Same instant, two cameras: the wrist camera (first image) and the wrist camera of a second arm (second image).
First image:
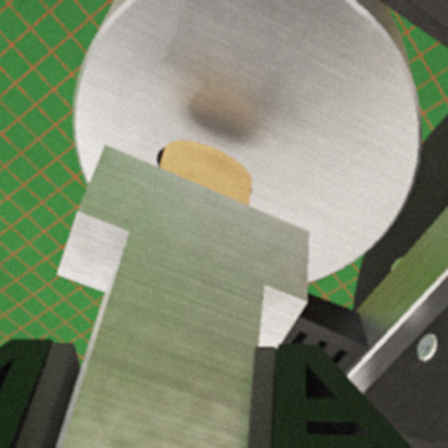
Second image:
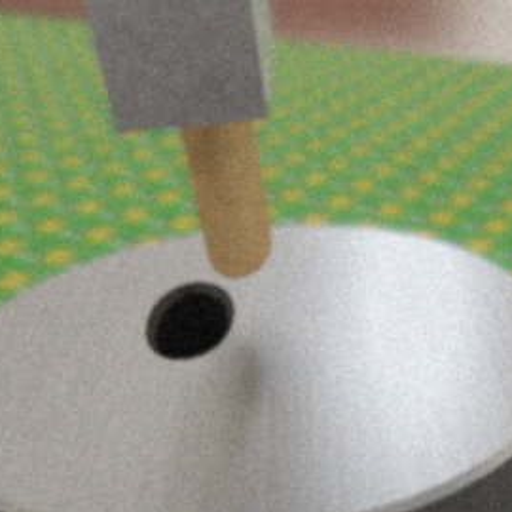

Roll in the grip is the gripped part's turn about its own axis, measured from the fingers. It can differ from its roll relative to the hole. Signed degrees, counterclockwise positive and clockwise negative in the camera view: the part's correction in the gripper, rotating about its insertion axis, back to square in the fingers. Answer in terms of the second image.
25°

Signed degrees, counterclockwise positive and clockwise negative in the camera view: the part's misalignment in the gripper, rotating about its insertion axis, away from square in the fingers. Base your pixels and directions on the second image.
-25°

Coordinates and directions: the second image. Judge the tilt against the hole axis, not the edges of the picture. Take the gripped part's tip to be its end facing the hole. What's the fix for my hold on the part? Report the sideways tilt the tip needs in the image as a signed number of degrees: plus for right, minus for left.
-3°

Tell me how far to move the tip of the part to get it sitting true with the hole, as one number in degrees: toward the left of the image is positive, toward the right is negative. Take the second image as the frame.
3°

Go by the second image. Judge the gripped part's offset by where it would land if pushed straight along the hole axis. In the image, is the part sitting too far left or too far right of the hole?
Right

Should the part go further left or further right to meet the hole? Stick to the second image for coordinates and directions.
left
